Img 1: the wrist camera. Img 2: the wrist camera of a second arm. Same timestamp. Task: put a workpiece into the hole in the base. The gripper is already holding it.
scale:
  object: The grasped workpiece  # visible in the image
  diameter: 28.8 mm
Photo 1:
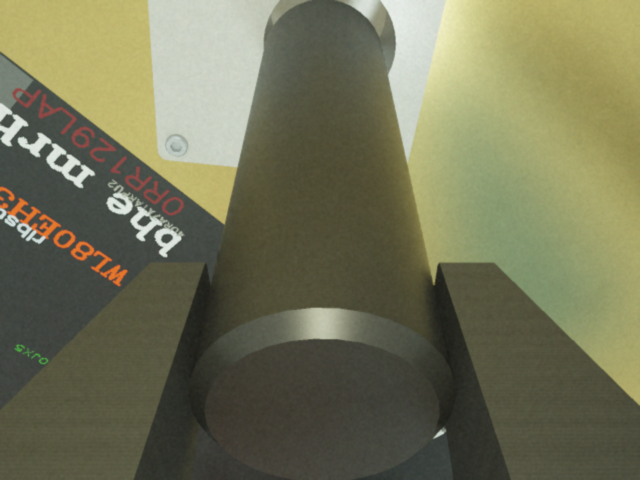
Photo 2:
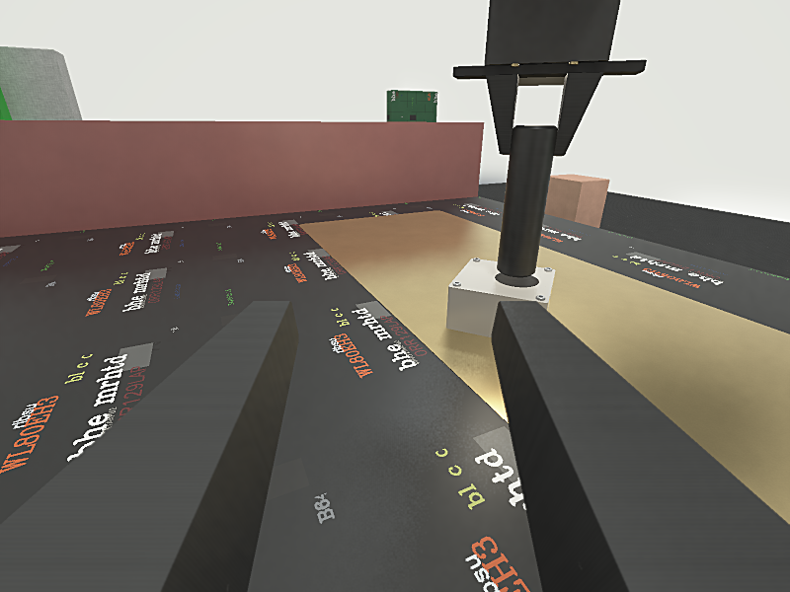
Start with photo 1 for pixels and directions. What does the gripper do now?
Move the workpiece 2 mm to the right. Then guide it straight in.
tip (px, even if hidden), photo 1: (323, 58)
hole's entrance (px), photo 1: (329, 48)
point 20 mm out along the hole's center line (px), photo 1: (330, 80)
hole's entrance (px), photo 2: (516, 279)
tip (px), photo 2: (515, 271)
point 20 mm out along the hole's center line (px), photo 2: (520, 254)
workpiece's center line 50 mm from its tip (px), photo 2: (524, 206)
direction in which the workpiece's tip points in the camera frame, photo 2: [0.00, 0.91, 0.41]
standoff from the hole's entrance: 6 mm
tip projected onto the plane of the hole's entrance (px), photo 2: (514, 279)
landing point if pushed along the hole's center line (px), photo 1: (323, 49)
